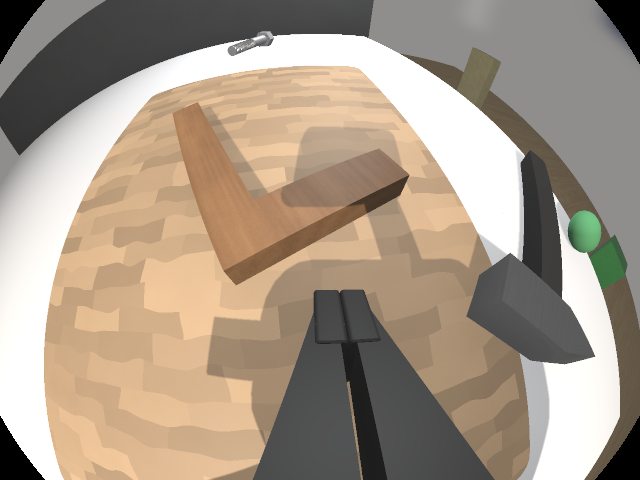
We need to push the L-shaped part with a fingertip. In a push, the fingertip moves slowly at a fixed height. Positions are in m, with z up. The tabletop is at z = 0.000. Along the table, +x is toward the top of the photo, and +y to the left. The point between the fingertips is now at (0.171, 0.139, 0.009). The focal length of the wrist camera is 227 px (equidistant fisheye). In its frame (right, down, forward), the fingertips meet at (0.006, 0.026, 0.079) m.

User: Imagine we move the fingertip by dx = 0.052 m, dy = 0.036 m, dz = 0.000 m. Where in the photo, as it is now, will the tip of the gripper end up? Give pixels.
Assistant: (258, 199)

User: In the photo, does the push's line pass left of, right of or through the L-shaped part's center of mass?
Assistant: Through it

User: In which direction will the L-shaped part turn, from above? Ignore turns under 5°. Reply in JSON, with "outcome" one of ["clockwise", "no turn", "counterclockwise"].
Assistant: {"outcome": "no turn"}

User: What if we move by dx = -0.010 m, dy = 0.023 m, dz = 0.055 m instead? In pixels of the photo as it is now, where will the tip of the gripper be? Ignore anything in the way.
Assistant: (209, 290)
